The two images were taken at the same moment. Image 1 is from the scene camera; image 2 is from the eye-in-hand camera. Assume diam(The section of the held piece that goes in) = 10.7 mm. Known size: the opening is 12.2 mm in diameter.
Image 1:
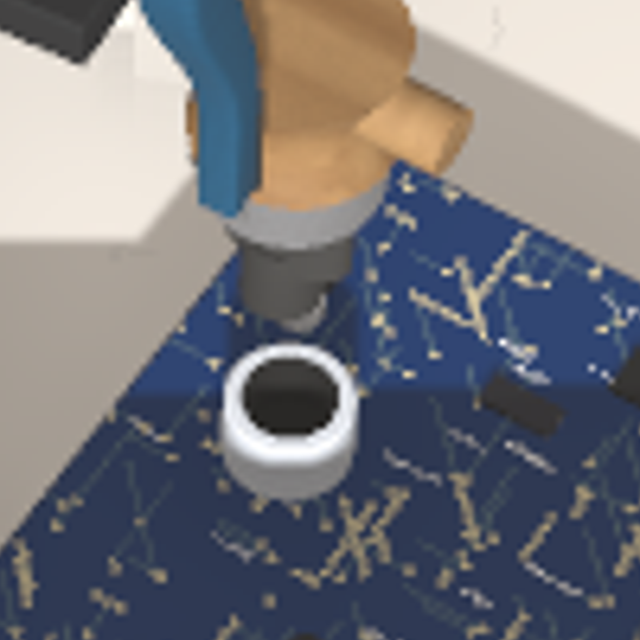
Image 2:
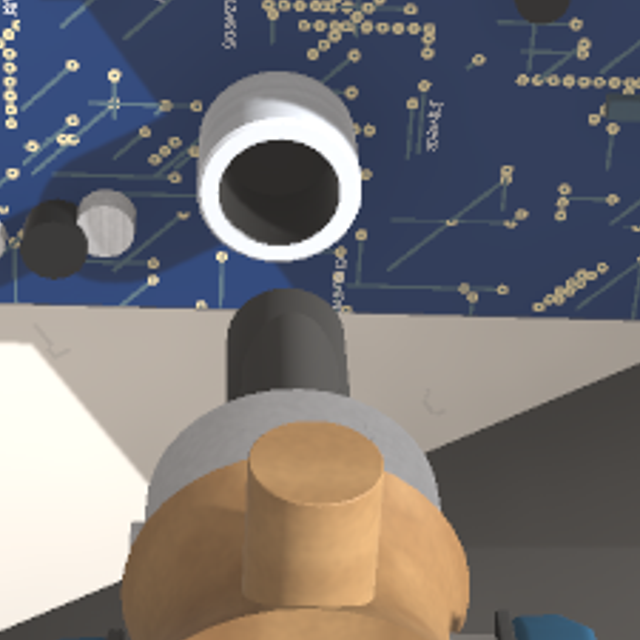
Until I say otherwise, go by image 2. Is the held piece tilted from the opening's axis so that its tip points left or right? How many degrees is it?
0°
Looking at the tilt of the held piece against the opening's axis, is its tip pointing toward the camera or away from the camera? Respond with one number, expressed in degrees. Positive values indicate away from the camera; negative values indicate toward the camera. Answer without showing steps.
1
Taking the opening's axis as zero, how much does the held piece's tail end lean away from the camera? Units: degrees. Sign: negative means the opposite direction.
-1
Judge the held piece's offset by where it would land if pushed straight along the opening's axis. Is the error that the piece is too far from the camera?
Yes
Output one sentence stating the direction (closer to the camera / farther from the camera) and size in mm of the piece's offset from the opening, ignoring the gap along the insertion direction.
The piece is 1.7 mm farther from the camera.
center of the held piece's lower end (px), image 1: [282, 287]
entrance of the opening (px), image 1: [290, 397]
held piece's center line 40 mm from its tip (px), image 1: [297, 89]
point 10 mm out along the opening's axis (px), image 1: [292, 352]
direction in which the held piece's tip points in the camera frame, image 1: [-0.02, 0.53, 0.85]
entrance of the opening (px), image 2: [279, 193]
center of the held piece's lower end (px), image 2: [285, 335]
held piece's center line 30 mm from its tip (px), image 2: [294, 557]
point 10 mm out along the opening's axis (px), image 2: [281, 244]
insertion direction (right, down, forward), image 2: [-0.02, -0.44, 0.90]
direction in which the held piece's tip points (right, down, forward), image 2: [-0.02, -0.42, 0.91]
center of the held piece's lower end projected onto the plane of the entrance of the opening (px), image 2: [280, 207]
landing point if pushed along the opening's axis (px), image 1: [277, 392]
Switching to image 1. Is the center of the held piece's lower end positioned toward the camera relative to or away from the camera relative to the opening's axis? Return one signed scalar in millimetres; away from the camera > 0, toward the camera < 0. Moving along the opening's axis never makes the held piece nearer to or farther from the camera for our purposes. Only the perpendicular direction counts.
0.7
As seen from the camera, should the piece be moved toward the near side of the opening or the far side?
near
